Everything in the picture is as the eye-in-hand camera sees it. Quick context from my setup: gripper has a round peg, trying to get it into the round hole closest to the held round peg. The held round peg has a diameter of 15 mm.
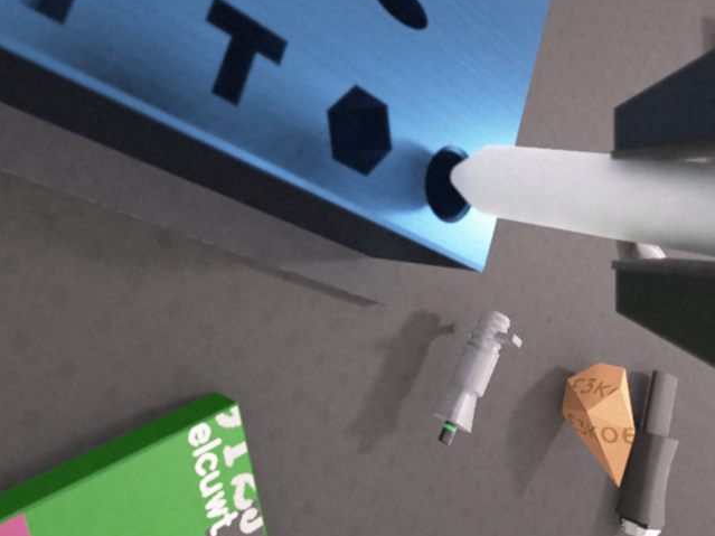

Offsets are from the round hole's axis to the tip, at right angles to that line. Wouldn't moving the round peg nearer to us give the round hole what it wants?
Yes
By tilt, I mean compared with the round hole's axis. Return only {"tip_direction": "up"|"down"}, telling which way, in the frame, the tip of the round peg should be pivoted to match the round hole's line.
{"tip_direction": "down"}
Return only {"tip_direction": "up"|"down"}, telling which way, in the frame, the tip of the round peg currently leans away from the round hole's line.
{"tip_direction": "up"}
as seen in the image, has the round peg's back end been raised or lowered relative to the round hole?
it's been lowered.
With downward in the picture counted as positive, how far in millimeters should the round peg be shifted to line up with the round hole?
+1.9 mm
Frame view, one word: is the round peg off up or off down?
up
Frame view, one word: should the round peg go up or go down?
down
